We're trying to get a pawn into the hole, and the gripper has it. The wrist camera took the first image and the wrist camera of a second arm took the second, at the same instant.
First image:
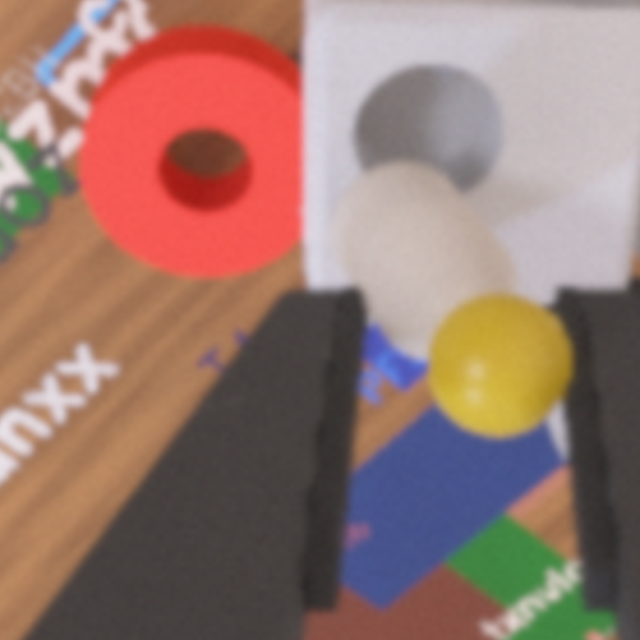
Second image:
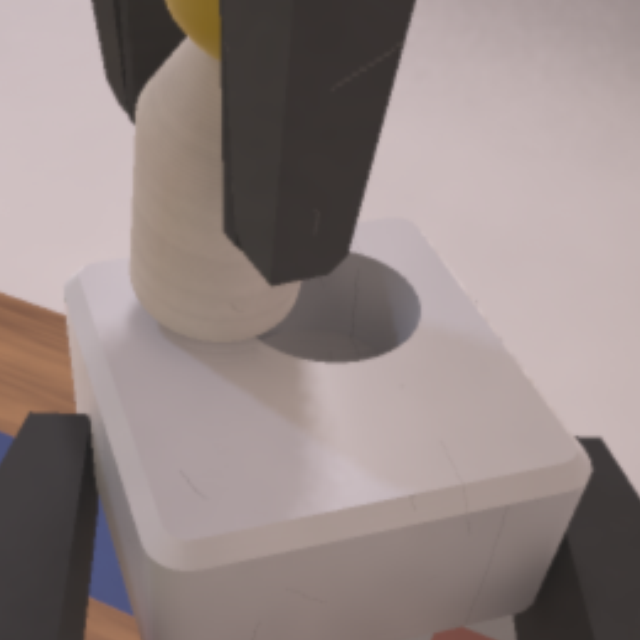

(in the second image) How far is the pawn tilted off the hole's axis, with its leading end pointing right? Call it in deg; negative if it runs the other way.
-6
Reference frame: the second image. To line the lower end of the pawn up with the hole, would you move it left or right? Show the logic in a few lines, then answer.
Leading end at [214, 277], hole at [327, 302]
Gap along the axis ≈ 1.7 mm
Pushed straight in, it lands at [213, 294]
Its miss has a component of 113.9 px left
Scale that way ≈ 12.39 px/mm
Offset = 113.9 / 12.39 = 9.2 mm
Answer: Right
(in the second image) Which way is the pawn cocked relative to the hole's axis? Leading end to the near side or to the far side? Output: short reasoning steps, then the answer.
Leading end at [214, 277]
10 mm back along its center line: [228, 181]
If it were straight, that would be at [217, 160]
The difference has a component of 16.6 px to the near side
At about 7.48 px/mm, that's 16.6 / 7.48 = 2.2 mm
Its back end leans asin(2.2 / 10) = 13° that way, so its leading end points to the far side
Answer: Far side
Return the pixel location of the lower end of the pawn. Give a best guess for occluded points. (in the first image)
[393, 221]
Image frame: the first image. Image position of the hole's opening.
[429, 135]
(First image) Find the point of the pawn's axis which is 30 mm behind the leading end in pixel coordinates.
[513, 383]
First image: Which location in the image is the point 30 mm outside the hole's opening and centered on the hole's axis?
[471, 293]
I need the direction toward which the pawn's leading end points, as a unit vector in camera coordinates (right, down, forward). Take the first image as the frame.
[-0.37, -0.50, 0.79]
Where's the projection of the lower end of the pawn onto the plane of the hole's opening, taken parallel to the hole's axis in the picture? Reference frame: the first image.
[391, 214]
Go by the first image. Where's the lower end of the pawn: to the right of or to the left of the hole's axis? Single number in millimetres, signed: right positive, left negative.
-5.3
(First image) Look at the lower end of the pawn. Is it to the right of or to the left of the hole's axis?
Left
